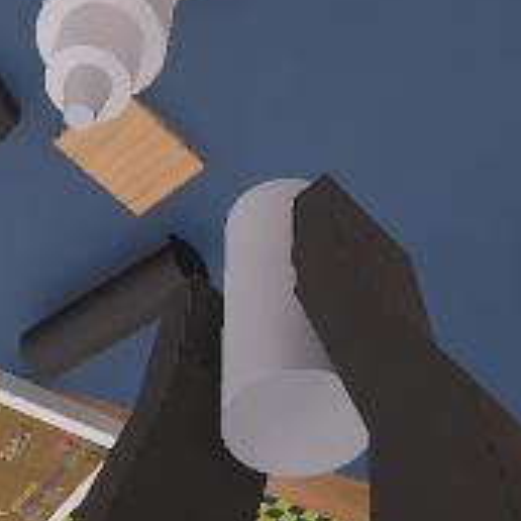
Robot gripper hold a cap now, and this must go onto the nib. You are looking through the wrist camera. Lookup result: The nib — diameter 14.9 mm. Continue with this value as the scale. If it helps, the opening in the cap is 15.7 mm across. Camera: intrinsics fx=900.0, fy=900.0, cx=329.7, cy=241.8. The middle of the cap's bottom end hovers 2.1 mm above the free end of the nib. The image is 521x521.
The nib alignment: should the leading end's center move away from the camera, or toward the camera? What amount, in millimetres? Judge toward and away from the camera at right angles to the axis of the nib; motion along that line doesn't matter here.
15.0 mm toward
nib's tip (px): (78, 117)
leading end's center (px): (286, 228)
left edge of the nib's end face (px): (63, 115)
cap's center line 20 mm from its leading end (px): (292, 309)
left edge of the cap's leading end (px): (226, 222)
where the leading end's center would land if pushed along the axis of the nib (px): (286, 221)
